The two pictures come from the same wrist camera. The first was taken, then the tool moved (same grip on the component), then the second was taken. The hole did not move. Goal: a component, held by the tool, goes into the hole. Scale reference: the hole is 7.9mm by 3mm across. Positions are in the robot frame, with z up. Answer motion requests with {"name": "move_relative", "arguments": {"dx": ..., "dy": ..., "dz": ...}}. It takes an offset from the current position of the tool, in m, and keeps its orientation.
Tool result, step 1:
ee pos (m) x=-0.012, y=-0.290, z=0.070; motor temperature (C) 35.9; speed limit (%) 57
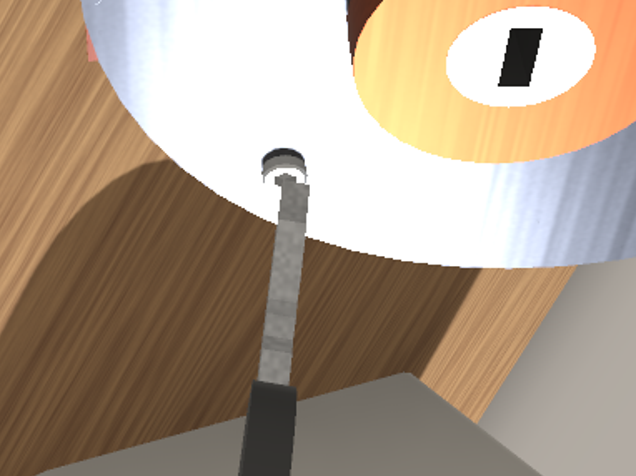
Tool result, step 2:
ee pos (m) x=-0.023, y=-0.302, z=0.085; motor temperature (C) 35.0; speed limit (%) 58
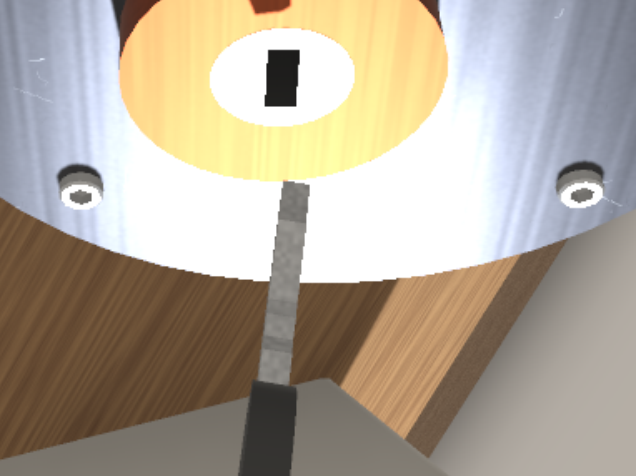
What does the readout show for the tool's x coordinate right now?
-0.023

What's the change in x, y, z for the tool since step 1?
x=-0.011, y=-0.012, z=0.015
